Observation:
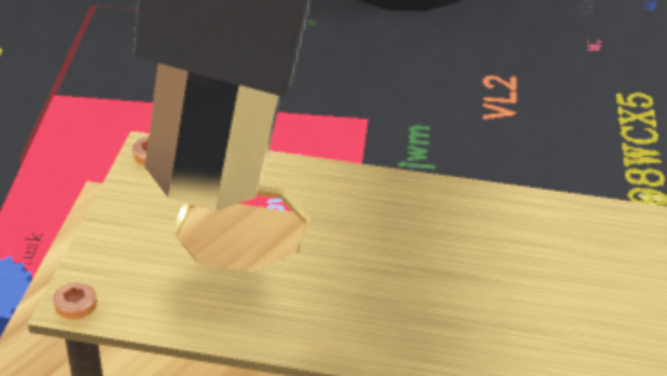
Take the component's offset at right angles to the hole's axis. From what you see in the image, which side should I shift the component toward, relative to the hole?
The right

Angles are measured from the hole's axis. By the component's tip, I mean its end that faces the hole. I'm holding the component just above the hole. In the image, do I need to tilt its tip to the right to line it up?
Yes

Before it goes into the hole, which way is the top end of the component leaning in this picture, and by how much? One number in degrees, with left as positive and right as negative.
-10°

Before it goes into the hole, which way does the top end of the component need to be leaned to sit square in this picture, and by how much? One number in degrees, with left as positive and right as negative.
10°

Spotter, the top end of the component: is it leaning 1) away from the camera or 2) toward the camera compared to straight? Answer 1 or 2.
2

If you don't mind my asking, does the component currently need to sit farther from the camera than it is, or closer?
farther

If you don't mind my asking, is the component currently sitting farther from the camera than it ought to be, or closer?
closer

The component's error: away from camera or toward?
Toward the camera.
